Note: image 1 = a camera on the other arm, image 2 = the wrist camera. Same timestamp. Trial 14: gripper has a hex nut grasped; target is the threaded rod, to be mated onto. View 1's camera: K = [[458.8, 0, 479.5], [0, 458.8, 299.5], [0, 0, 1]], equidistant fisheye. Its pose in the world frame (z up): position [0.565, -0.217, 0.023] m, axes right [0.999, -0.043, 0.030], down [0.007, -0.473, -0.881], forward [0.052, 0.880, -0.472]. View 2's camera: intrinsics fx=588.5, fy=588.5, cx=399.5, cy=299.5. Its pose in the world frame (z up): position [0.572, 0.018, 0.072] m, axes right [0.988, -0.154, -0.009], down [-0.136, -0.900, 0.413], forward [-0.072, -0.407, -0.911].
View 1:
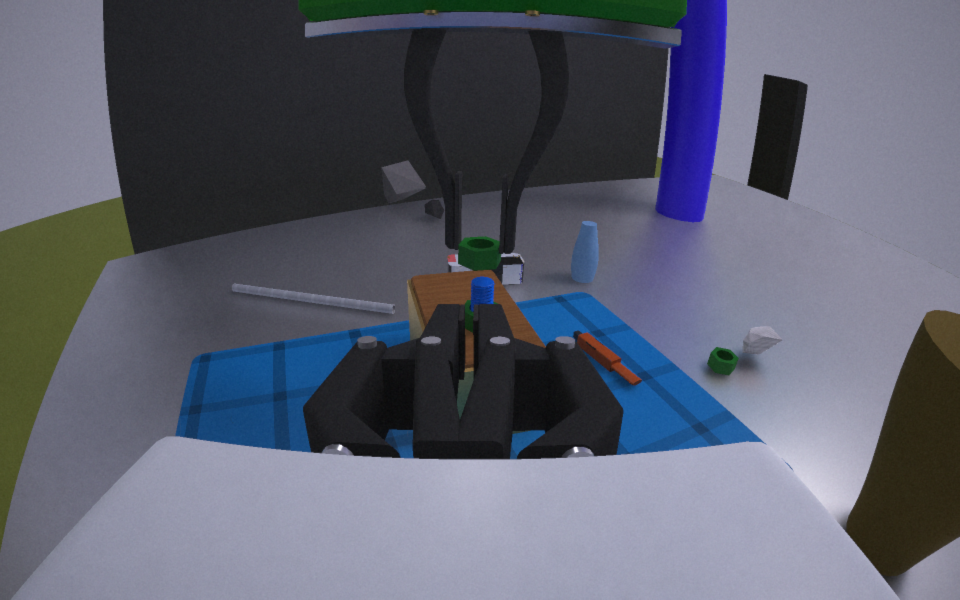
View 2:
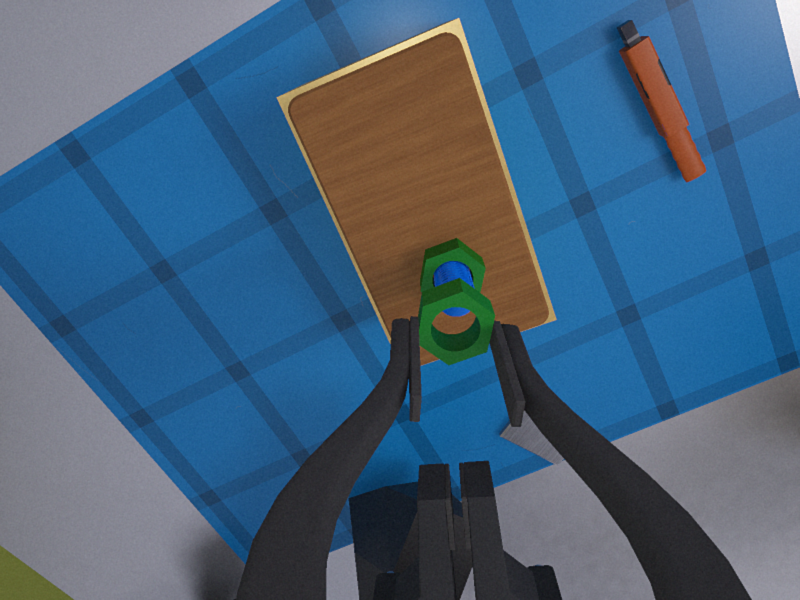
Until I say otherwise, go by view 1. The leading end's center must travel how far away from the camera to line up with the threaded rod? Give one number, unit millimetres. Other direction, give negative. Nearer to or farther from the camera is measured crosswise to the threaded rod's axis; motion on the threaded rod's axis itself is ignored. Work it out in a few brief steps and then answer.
View 1: leading end at [479, 262], threaded rod at [482, 281]
View 2: leading end at [452, 313], threaded rod at [456, 299]
Let g be the gap along the axis, d the offset away from view 1's camera, and s the offset to the right in view 1
s ≈ -1.6 mm
In view 1 it looks 7.6 mm out along the axis: 0.9 g + 0.44 d = 7.6
In view 2 it looks 3.0 mm out along the axis: 0.42 g - 0.9 d + 0.1 s = 3.0
Solving: g = 8.3 mm, d = 0.3 mm
Answer: -0.3
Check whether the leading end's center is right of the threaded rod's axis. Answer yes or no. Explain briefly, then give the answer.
Leading end at [479, 262], threaded rod at [482, 281]
Gap along the axis ≈ 8.3 mm
Pushed straight on, it lands at [479, 280]
Its miss has a component of 3.7 px left
Scale that way ≈ 2.37 px/mm
Offset = 3.7 / 2.37 = 1.6 mm
Answer: No
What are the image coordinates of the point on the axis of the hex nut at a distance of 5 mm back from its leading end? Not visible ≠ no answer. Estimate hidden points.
[480, 251]
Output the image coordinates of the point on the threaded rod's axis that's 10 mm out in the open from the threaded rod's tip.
[483, 259]
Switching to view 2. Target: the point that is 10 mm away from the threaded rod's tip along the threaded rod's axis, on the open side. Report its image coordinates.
[460, 317]
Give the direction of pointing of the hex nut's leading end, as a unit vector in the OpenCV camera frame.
[0.00, -0.41, 0.91]
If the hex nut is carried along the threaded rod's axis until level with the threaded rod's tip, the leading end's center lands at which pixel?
[450, 298]
